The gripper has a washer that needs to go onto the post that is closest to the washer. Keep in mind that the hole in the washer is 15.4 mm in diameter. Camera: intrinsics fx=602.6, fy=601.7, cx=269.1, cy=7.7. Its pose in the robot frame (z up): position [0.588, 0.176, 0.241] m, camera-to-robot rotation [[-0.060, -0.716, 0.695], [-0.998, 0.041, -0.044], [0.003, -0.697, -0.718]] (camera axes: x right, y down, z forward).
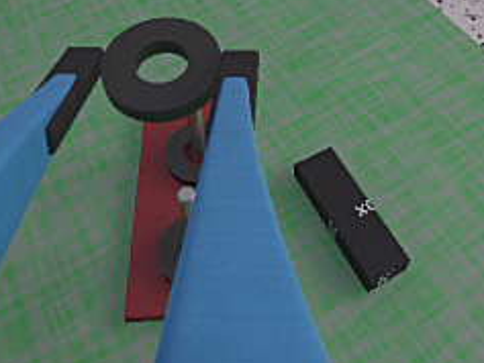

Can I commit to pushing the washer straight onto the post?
Yes. It's lined up and straight, so push it straight on.
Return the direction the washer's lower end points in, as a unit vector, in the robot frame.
[0.00, 0.00, -1.00]
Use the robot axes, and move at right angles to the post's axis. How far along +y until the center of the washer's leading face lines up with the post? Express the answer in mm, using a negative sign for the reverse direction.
0.7
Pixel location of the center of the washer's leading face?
(163, 73)
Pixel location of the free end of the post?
(185, 193)
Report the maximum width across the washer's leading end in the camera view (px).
120
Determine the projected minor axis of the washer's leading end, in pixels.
91
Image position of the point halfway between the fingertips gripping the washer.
(163, 59)
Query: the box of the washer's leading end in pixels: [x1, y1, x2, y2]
[103, 30, 222, 123]
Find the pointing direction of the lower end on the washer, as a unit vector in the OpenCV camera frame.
[0.00, 0.70, 0.72]
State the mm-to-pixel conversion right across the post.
2.7
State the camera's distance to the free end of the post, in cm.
23.9 cm
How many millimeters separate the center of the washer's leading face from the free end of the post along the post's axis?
73.5 mm
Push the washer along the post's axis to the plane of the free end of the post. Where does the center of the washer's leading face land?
(187, 194)
